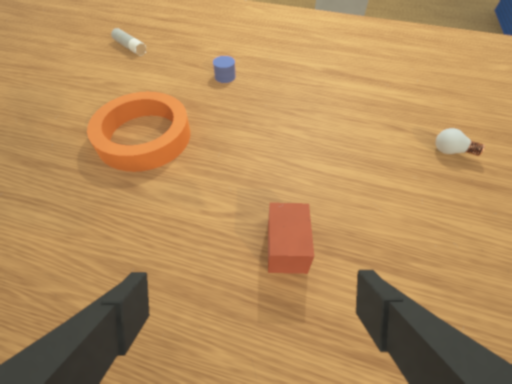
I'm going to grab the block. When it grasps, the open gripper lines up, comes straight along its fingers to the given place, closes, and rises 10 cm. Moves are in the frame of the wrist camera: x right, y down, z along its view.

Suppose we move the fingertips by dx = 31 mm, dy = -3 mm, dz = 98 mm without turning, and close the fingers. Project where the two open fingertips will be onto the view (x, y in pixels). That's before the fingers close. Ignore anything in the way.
(237, 244) and (353, 243)

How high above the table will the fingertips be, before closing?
35 mm

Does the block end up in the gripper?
Yes
